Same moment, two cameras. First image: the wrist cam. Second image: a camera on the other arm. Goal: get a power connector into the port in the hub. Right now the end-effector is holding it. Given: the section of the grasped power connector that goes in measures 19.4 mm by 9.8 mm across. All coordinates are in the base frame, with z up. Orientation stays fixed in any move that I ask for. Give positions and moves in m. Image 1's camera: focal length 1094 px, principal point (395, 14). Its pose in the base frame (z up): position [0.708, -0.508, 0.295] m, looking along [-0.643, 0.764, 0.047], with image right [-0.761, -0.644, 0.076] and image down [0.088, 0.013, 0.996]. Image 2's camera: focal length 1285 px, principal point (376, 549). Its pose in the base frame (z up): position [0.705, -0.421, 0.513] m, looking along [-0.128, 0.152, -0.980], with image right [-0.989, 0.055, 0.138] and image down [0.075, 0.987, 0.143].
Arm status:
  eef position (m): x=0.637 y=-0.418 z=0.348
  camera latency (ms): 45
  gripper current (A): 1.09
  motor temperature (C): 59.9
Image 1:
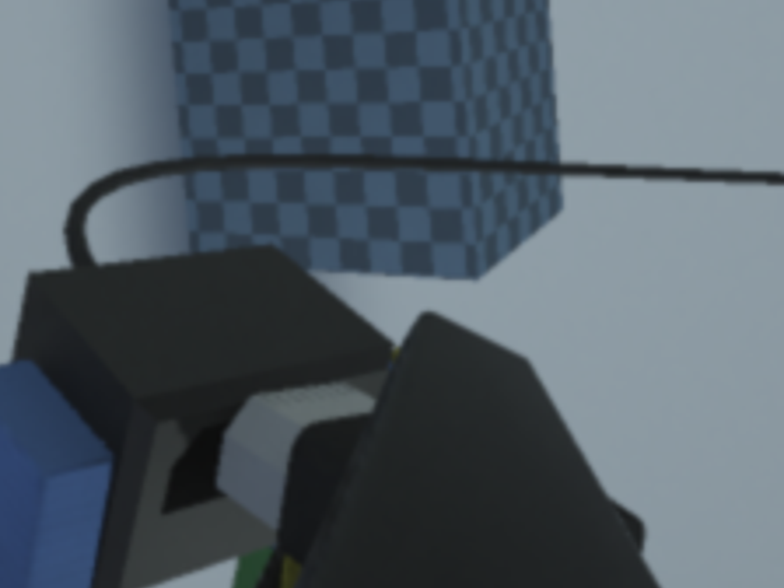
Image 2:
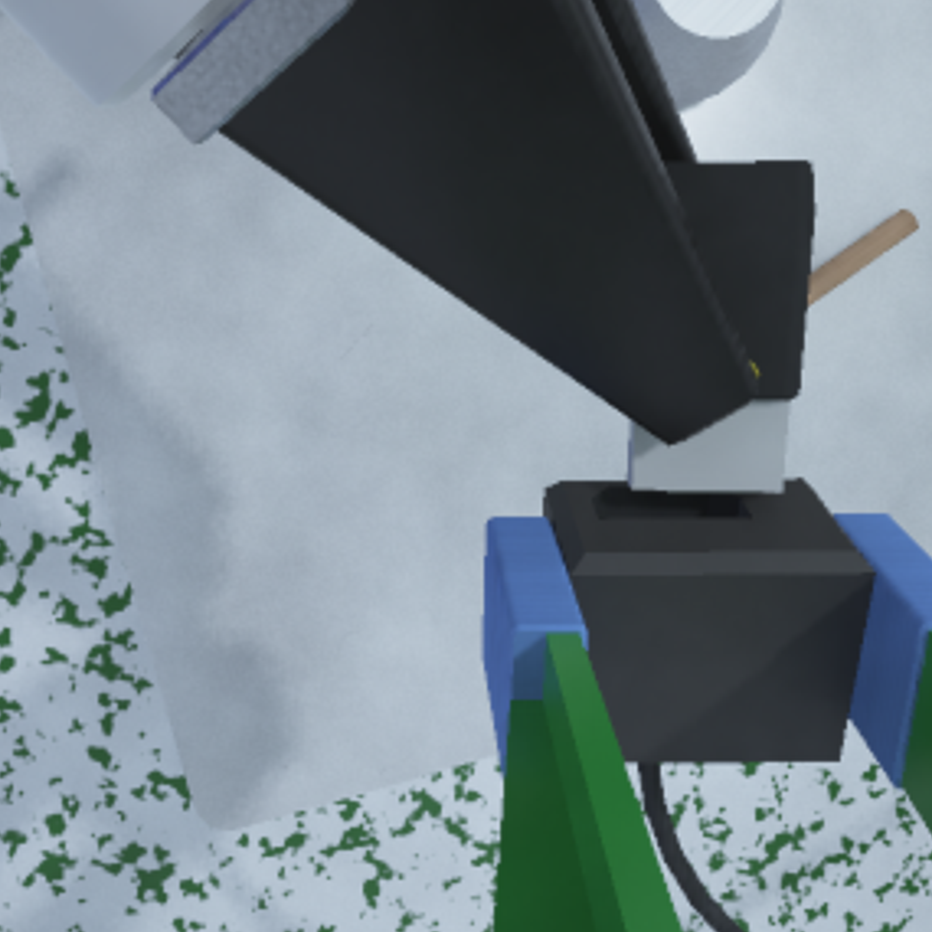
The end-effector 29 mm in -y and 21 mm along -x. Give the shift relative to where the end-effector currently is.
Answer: x=-0.021 y=-0.029 z=0.000
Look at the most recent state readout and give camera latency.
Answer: 45 ms
